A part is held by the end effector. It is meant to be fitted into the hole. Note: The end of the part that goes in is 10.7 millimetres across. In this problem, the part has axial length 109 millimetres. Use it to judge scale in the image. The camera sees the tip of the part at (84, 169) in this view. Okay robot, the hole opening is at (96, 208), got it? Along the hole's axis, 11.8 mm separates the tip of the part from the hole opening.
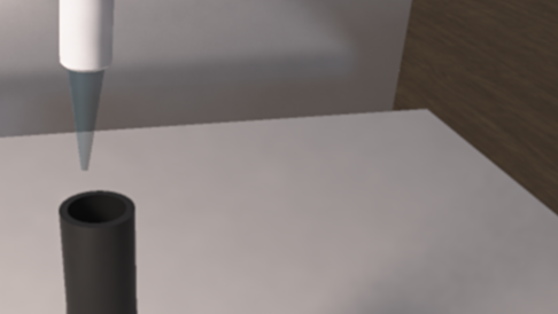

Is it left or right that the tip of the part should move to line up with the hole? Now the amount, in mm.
Right, 3 mm
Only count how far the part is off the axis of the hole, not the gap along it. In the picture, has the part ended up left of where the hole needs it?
Yes
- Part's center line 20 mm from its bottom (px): (85, 108)
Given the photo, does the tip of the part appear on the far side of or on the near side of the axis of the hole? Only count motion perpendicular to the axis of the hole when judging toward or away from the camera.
Far side
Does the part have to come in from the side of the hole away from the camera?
Yes
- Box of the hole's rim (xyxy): [67, 194, 126, 223]
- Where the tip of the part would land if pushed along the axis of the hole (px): (86, 203)
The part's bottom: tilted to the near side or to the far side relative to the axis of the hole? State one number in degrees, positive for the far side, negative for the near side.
3
